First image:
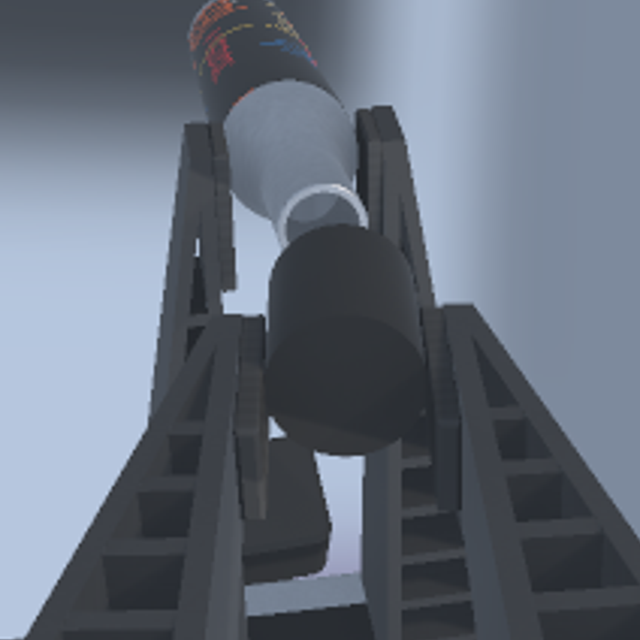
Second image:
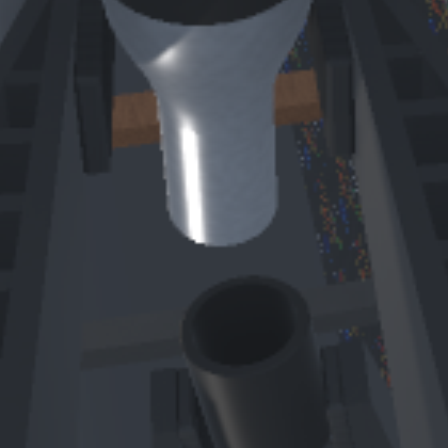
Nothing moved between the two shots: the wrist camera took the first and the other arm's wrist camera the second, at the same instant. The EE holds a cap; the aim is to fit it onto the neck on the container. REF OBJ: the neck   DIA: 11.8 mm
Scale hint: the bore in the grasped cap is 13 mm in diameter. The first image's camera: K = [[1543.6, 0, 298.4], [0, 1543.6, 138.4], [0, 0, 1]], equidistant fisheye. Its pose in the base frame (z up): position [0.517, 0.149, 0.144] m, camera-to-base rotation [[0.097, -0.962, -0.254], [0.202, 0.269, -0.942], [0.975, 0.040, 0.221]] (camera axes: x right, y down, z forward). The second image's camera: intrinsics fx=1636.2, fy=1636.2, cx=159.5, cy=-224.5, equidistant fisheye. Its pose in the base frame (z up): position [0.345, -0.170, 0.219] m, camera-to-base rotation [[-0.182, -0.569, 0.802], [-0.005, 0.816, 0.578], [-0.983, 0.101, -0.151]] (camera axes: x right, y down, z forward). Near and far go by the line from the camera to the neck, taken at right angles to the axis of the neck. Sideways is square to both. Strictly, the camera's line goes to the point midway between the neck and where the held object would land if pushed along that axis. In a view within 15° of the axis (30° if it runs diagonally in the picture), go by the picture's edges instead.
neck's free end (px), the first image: (323, 228)
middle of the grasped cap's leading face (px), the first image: (341, 289)
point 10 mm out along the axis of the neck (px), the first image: (334, 254)
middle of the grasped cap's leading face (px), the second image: (243, 323)
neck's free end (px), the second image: (222, 204)
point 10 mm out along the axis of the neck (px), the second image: (226, 259)
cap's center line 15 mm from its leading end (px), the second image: (264, 395)
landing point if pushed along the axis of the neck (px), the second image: (236, 191)
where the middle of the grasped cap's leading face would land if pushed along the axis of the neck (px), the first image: (310, 216)
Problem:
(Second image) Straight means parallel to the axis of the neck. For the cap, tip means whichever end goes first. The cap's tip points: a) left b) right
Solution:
a
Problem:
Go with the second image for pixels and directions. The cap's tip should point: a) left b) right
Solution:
b
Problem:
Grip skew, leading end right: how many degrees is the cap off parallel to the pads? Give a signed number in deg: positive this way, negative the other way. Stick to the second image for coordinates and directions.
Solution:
0
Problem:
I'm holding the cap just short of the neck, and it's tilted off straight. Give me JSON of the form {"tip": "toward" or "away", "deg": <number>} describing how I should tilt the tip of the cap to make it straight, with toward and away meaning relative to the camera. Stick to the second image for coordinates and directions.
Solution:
{"tip": "toward", "deg": 5}
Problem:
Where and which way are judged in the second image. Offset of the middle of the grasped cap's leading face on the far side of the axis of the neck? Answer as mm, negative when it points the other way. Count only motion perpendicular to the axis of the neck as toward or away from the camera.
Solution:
1.8
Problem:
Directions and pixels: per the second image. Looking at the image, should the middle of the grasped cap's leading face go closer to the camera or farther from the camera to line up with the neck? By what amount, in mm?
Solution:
1.8 mm closer
